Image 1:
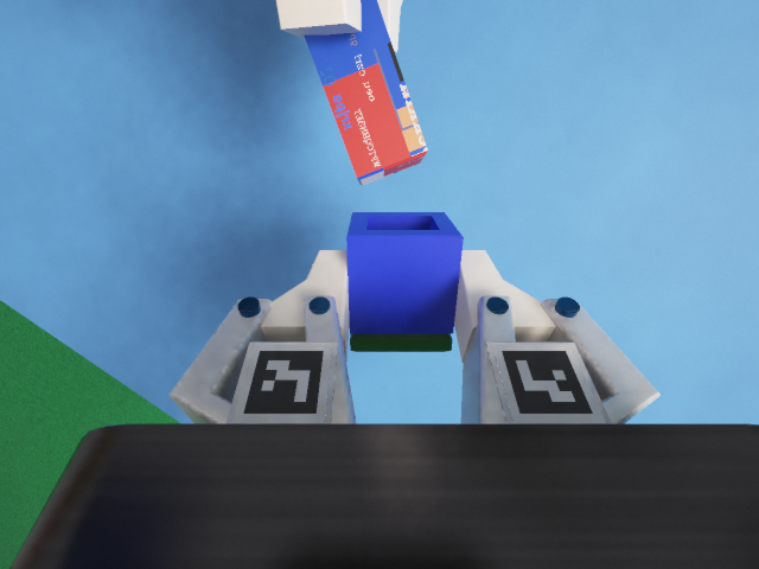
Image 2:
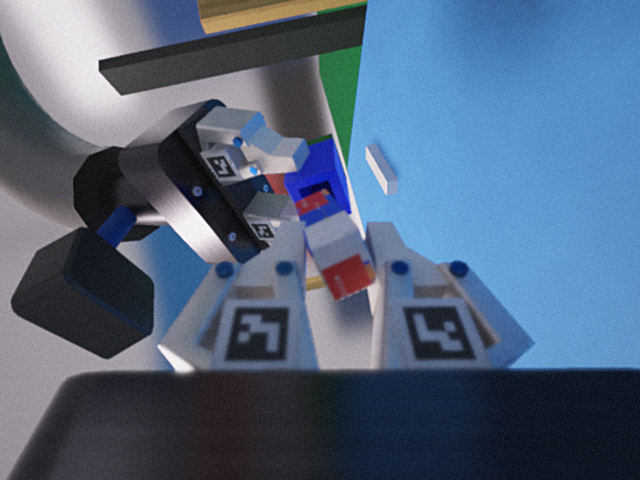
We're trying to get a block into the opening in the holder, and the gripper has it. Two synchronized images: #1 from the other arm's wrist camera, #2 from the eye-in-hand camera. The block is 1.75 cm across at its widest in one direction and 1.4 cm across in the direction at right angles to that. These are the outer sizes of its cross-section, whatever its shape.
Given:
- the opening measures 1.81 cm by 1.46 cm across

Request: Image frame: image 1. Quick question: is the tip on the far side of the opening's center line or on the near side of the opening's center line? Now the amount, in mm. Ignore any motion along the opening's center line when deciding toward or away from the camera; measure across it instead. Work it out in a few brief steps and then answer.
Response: Image 1: tip at [391, 171], opening at [401, 222]
Image 2: tip at [317, 213], opening at [319, 199]
Let g be the gap along the axis, d the offset away from image 1's camera, and s the offset to the right in image 1
s ≈ -2.8 mm
In image 1 it looks 12.6 mm out along the axis: 0.97 g + 0.26 d = 12.6
In image 2 it looks -0.9 mm across the axis (right is positive): 0.97 d + 0.25 s = -0.9
Solving: g = 13.0 mm, d = -0.2 mm
=> near side, 0.2 mm
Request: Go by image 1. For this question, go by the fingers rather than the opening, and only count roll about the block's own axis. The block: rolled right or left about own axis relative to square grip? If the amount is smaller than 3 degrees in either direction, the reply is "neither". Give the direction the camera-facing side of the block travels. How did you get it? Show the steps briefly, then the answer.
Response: Across its tip, its midline runs from [361, 182] to [422, 159]
Square in the fingers, that would run from [364, 183] to [421, 157]
So it's rolled about 23° right
=> right
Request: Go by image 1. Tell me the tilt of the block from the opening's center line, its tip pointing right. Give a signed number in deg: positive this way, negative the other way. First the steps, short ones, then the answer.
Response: Tip at [391, 171]
30 mm back along its center line: [348, 50]
If it were straight, that would be at [394, 27]
The difference has a component of 48.1 px left
At about 4.37 px/mm, that's 48.1 / 4.37 = 11.0 mm
Its tail end leans asin(11.0 / 30) = 22° that way, so its tip points right
=> 22
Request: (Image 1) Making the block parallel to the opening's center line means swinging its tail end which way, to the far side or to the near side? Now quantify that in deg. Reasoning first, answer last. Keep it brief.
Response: If it were straight, the block would be seen about 83° from end-on
It's seen about 97° from end-on
Its tail end leans 97 - 83 = 14° to the far side, so its tip points to the near side
=> near side, 14 degrees
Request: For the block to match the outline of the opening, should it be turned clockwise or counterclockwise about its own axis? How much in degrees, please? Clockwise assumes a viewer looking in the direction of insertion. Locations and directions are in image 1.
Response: clockwise, 2 degrees
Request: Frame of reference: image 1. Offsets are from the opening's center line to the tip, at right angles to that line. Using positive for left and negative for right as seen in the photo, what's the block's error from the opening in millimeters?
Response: +2.8 mm
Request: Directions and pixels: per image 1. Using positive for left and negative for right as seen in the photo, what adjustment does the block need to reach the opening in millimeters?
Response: -2.8 mm
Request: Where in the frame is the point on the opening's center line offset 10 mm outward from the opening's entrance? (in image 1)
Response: [402, 184]
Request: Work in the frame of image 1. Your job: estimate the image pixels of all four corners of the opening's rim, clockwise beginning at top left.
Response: [368, 215], [431, 215], [440, 230], [367, 230]
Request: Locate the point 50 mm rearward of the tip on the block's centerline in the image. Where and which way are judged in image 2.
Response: [342, 261]
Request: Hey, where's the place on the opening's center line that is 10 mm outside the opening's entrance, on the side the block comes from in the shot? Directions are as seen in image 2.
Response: [319, 213]
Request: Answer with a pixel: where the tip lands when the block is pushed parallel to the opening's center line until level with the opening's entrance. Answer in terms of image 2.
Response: [317, 195]
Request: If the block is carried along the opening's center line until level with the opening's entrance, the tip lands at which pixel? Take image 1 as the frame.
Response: [390, 222]
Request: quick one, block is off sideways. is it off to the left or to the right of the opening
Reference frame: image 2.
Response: to the left
